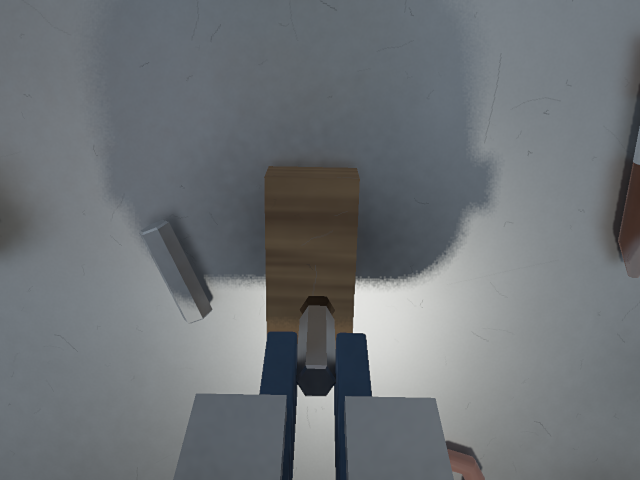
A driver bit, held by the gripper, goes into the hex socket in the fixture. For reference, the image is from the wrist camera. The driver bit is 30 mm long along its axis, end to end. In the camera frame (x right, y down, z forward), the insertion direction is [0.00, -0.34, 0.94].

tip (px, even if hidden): [317, 318]
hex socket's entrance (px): [317, 310]
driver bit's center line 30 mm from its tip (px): [315, 381]
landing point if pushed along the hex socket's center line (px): [317, 310]
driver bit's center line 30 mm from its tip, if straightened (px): [315, 381]
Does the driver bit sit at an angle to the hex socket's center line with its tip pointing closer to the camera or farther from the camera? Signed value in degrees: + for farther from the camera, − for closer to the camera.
0
